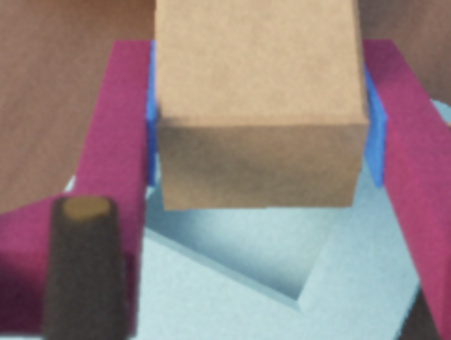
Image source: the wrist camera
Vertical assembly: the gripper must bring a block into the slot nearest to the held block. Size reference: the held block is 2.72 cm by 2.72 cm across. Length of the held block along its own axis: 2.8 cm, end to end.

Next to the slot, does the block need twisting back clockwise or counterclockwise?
clockwise
